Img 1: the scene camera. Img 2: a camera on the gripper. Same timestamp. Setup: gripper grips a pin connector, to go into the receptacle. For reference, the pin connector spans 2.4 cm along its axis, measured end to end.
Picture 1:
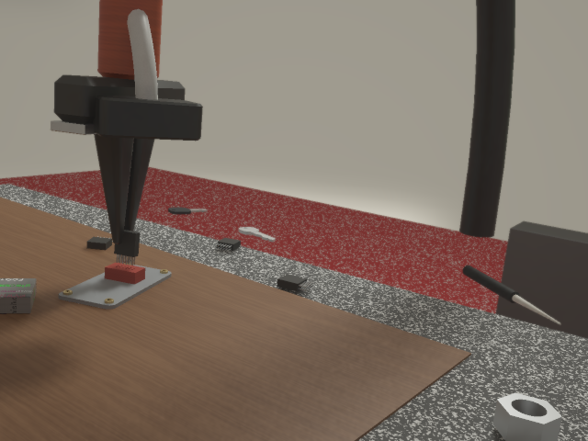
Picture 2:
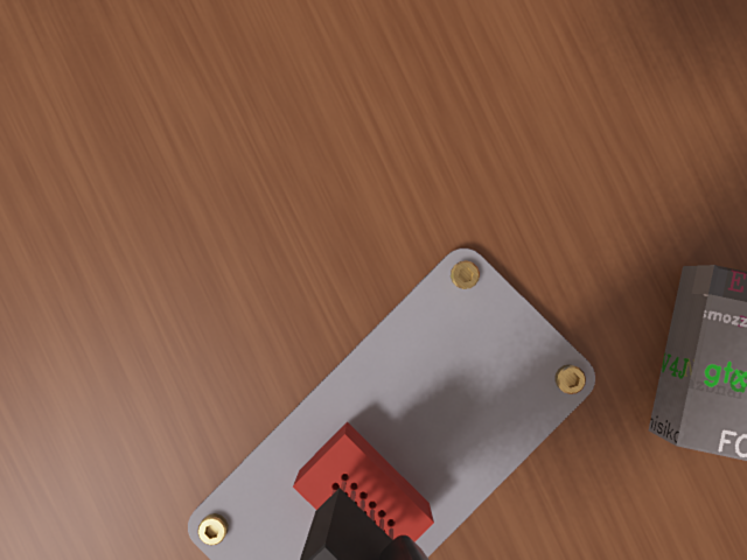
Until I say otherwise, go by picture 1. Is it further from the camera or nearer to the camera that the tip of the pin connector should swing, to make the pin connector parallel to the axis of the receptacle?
Further
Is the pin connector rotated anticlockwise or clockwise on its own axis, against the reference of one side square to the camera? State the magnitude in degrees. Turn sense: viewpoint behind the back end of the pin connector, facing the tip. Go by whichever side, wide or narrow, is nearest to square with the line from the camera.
30° clockwise
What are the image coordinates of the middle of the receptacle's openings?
[125, 267]
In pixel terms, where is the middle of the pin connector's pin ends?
[125, 263]
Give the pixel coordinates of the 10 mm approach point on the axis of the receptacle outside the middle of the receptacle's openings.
[125, 254]
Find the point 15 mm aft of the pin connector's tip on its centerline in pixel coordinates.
[127, 243]
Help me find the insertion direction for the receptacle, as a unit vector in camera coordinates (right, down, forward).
[-0.09, 0.97, 0.21]
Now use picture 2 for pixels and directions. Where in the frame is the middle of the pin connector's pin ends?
[363, 511]
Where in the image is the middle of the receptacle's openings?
[363, 504]
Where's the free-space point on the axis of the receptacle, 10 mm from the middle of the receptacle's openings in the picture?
[362, 530]
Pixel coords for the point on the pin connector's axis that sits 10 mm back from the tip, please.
[358, 541]
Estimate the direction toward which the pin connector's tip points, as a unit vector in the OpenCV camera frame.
[0.05, -0.05, 1.00]
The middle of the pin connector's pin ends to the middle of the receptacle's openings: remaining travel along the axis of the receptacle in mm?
2.8 mm
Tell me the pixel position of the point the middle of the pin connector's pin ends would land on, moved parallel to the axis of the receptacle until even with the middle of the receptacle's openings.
[363, 505]
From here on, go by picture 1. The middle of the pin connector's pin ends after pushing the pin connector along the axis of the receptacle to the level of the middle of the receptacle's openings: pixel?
[125, 267]
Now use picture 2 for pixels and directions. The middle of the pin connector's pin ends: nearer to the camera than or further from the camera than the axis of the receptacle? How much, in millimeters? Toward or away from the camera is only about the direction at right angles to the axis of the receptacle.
0.0 mm
